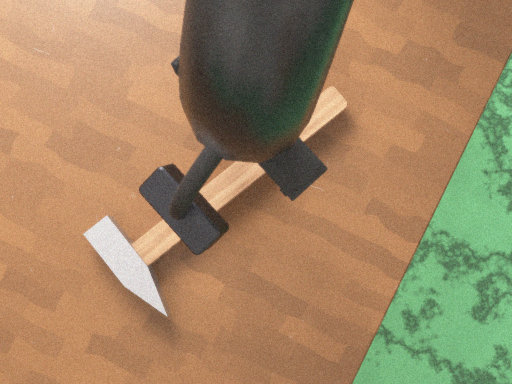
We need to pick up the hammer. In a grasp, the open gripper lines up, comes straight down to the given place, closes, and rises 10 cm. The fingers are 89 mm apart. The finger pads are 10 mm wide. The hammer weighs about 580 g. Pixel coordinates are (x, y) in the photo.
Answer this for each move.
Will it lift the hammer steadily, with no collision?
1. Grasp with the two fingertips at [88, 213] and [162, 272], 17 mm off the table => Yes
